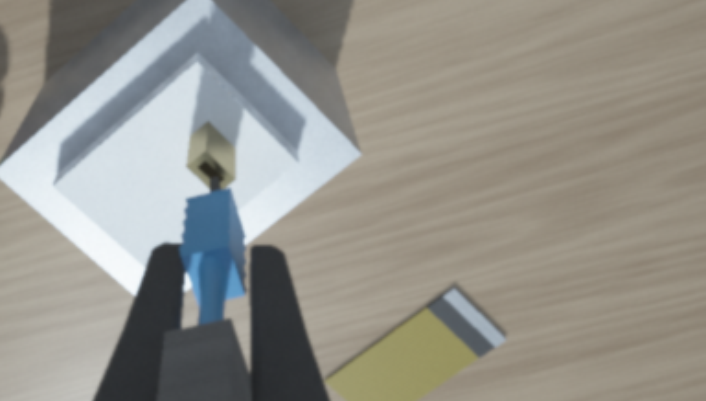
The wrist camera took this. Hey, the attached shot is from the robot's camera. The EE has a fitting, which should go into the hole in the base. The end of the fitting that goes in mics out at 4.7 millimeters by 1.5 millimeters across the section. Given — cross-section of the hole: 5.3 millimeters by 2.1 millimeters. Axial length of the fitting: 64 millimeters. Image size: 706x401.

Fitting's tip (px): (217, 183)
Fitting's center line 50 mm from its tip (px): (207, 394)
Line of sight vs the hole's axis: 30 degrees
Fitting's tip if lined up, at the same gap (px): (210, 176)
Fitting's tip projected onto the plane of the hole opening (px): (217, 180)
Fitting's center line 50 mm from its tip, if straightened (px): (207, 394)
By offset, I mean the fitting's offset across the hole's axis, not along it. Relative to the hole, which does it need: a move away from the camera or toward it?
toward
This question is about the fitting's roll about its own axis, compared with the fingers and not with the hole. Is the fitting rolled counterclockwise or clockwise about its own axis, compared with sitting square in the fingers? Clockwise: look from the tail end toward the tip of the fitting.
Counterclockwise
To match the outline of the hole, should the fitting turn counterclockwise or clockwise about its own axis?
Counterclockwise
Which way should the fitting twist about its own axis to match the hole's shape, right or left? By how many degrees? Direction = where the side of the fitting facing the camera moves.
Left, 27 degrees
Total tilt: 0 degrees
